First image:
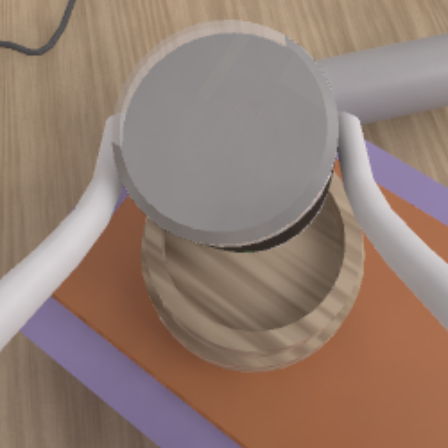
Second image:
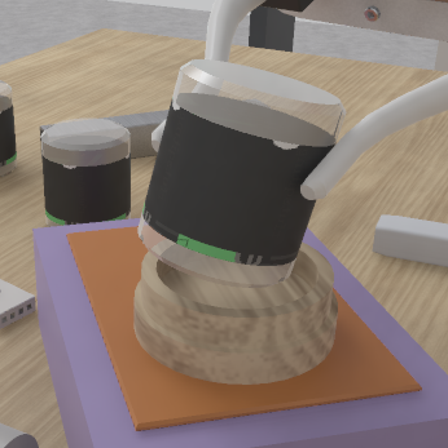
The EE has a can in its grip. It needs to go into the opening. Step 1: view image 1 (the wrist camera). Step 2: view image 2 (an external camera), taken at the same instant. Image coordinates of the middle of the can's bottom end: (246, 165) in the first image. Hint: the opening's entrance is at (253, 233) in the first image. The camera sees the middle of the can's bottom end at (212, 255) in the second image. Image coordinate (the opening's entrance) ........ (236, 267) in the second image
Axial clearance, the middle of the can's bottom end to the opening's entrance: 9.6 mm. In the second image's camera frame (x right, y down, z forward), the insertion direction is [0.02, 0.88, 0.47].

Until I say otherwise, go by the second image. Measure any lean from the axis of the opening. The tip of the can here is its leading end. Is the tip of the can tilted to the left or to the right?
The tip is tilted to the left.

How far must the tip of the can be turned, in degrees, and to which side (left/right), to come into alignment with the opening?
13 degrees, right

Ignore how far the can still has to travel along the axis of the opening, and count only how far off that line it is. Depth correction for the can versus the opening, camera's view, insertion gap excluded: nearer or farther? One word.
farther

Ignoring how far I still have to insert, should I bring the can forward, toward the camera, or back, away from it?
I should bring it back.

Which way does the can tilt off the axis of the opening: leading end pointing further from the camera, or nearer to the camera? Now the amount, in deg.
Nearer, 7°

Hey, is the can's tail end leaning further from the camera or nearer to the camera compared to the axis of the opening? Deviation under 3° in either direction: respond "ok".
Further
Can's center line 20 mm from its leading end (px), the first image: (237, 150)
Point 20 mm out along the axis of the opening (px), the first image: (255, 205)
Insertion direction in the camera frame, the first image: [0.00, 0.53, 0.85]
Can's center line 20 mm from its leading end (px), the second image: (234, 182)
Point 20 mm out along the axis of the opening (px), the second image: (240, 200)
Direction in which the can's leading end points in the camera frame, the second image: [-0.23, 0.90, 0.38]
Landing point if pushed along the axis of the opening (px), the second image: (210, 288)
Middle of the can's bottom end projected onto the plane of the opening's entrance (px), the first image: (245, 180)

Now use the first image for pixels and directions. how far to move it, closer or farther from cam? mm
closer, 13.4 mm

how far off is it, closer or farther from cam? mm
farther, 13.4 mm
